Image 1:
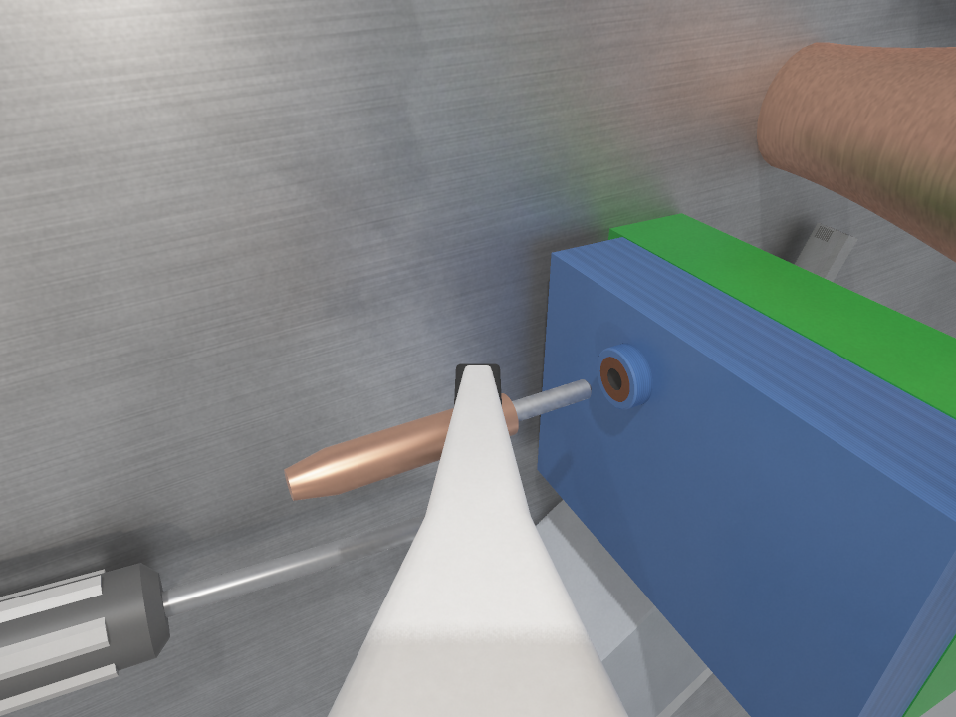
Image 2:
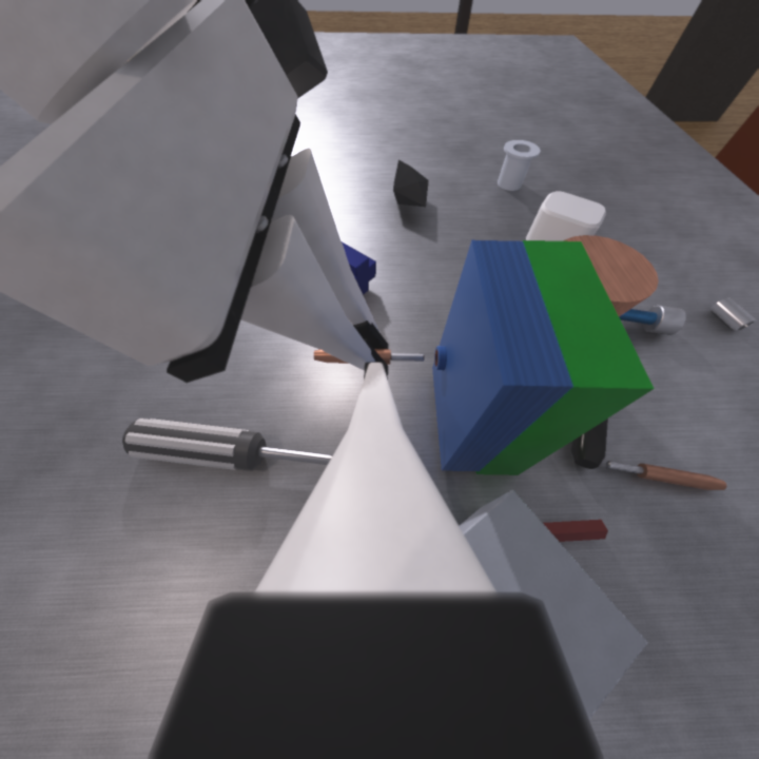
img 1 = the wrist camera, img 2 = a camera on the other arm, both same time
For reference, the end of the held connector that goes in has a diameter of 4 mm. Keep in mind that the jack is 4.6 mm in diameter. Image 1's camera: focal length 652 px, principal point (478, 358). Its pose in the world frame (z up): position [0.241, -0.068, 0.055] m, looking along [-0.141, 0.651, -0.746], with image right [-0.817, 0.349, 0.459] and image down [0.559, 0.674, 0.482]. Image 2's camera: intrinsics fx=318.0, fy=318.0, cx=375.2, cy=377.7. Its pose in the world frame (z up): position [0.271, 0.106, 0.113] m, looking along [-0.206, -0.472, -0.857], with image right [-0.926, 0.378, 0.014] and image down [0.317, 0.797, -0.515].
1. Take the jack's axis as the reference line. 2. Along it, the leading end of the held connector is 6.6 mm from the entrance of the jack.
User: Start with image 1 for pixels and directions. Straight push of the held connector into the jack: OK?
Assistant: Yes. It's lined up and straight, so push it straight in.
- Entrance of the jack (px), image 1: (614, 379)
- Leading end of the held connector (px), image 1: (587, 388)
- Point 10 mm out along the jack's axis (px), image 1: (573, 392)
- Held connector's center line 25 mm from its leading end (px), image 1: (474, 425)
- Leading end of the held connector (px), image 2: (424, 357)
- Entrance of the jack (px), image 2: (436, 358)
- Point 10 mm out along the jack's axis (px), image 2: (417, 357)
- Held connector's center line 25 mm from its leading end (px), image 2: (377, 356)
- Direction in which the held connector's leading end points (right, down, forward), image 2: [1.00, 0.02, 0.00]
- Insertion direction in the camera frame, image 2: [1.00, 0.02, 0.00]
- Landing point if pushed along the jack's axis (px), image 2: (436, 358)
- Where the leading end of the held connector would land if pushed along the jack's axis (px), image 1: (614, 379)
